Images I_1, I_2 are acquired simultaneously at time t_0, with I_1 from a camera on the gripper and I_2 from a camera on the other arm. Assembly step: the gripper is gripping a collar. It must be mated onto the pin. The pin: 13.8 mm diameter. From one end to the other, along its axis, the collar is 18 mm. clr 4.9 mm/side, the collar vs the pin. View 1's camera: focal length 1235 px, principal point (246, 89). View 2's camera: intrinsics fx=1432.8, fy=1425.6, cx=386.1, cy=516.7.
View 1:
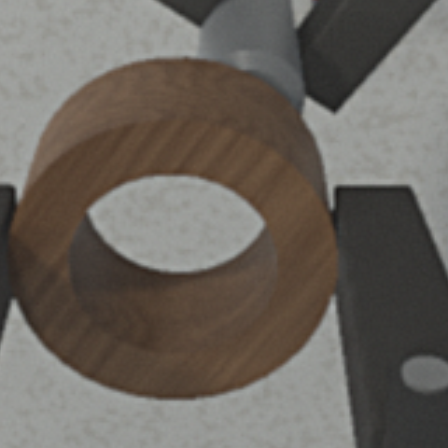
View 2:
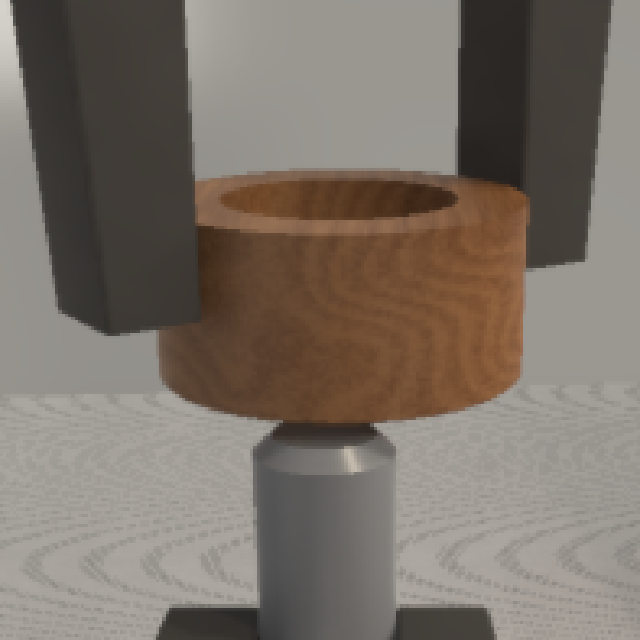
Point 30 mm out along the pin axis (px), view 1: (255, 233)
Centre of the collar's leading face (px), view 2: (341, 368)
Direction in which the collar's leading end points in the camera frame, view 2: [0.00, 0.93, 0.38]
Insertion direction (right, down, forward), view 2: [0.00, 0.93, 0.38]
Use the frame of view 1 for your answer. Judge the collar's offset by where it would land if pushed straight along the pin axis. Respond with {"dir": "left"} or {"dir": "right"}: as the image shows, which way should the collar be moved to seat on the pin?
{"dir": "right"}
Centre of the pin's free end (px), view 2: (324, 432)
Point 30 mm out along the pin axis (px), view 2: (318, 107)
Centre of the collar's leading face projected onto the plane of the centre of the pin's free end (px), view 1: (179, 183)
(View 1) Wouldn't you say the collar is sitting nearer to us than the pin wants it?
No
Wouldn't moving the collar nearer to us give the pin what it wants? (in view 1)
Yes
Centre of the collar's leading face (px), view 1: (178, 191)
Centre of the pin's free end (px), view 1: (250, 107)
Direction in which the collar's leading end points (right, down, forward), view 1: [-0.01, -0.41, 0.91]
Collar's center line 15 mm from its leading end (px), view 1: (173, 255)
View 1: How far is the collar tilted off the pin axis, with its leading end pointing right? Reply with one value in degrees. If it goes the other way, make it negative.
0
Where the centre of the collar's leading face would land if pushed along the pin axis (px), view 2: (341, 389)
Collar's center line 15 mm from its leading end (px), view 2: (339, 223)
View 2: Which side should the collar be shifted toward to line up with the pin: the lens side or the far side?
the lens side
